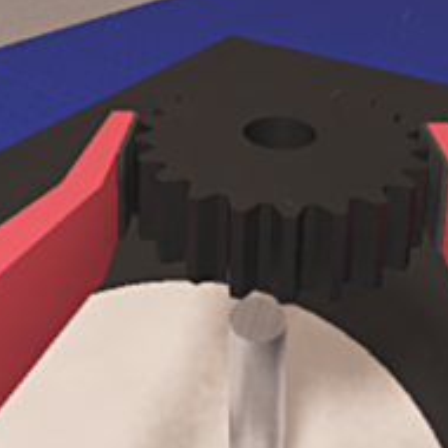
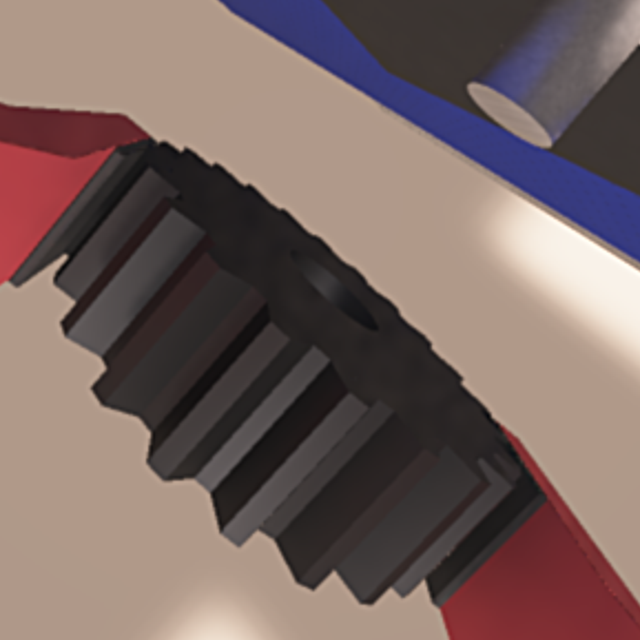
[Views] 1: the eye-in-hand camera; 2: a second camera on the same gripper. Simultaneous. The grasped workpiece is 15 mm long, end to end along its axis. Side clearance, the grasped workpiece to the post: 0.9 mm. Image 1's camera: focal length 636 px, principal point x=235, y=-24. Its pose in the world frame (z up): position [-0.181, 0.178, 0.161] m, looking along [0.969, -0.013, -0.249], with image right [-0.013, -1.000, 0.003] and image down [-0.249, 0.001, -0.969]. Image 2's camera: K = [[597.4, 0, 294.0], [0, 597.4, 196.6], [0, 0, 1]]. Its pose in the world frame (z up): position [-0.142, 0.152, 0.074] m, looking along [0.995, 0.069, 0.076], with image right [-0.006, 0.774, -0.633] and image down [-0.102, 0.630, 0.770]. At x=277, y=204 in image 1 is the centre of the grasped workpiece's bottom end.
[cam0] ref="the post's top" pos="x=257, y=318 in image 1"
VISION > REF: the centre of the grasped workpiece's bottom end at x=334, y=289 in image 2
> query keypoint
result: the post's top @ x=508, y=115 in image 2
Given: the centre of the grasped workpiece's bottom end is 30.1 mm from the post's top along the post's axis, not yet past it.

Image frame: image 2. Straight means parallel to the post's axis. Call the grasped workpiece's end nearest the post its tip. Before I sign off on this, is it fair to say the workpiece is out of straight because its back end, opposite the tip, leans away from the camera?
Yes
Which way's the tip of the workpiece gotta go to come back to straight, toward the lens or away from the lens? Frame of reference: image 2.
Away
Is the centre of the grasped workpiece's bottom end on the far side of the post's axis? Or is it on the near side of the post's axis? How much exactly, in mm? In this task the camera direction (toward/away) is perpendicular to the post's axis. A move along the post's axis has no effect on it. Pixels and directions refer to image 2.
near side, 4 mm
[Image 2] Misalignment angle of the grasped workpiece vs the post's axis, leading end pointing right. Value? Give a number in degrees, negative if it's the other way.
2
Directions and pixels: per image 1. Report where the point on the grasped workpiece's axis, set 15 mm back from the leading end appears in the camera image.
x=279, y=134
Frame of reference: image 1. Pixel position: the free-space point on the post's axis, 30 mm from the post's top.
x=259, y=195
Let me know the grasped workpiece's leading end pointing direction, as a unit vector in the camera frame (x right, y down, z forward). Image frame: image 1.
[-0.02, 0.98, 0.21]
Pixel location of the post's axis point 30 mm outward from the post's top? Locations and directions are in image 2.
x=353, y=298
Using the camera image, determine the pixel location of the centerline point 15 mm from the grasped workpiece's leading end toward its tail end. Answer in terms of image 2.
x=255, y=377
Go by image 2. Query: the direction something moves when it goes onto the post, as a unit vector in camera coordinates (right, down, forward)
[0.63, -0.77, -0.08]
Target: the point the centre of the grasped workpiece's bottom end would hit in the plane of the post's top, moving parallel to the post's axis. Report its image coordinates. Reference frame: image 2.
x=496, y=96
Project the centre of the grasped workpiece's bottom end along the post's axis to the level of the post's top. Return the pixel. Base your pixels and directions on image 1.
x=274, y=330
